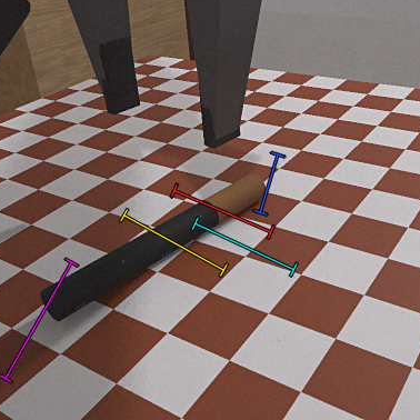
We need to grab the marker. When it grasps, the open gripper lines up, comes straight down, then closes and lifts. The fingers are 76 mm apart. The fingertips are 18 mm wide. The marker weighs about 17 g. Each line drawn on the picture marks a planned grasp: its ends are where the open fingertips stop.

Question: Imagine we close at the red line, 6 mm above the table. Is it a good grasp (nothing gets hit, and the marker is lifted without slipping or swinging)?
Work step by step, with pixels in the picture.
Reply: Open fingertips: (174, 190) and (270, 232)
Way in: clear.
The fingers overlap it by 10 mm from their tips.
Width at the pads: 15 mm
Once gripped, the pads press on it head-on.
Weight: about 17 g
Center of mass: (168, 236), 35 mm horizontally from the middle of where it's gripped
The pads can hold that.
Answer: Yes.
